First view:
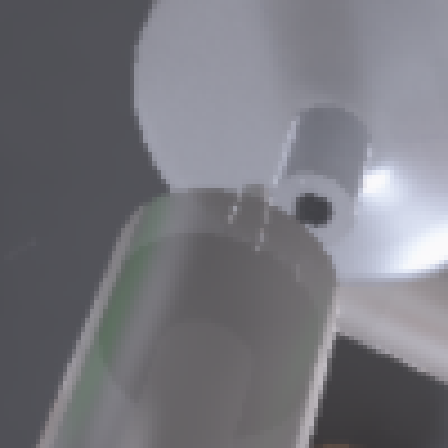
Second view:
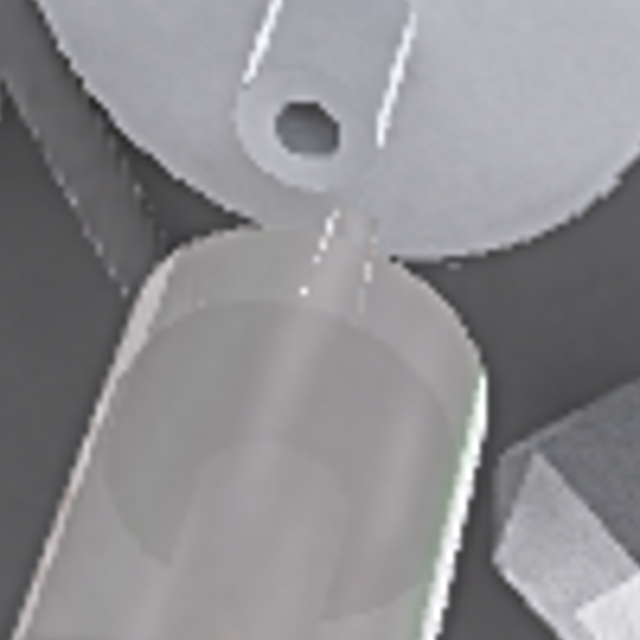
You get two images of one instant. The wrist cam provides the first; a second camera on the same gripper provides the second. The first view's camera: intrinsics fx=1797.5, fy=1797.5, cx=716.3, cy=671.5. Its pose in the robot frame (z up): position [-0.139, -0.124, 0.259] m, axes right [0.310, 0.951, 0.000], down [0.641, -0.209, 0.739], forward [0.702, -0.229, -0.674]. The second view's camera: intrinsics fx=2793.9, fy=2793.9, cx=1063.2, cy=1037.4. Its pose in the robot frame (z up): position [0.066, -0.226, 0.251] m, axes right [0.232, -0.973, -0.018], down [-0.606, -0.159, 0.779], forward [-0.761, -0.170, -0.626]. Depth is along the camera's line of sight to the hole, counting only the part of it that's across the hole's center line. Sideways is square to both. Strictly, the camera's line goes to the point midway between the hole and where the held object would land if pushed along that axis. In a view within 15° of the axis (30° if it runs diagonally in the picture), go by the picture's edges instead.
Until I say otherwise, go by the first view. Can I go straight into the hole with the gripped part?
No. Move the gripped part 6.0 mm to the right and 1.2 mm away from the viewer. Then guide it straight in.
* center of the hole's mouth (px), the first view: (312, 210)
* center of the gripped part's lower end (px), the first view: (256, 195)
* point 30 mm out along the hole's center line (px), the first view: (265, 386)
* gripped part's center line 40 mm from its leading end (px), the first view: (179, 443)
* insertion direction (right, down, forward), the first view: [0.00, -0.74, 0.67]
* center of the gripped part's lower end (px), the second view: (354, 226)
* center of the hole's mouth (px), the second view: (307, 129)
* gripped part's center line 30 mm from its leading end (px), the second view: (266, 526)
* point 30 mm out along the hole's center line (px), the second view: (211, 424)
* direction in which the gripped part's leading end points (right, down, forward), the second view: [0.02, -0.78, 0.63]
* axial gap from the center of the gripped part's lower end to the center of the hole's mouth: 2.6 mm
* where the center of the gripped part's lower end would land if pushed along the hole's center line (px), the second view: (361, 203)
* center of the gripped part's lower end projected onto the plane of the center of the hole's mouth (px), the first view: (260, 182)
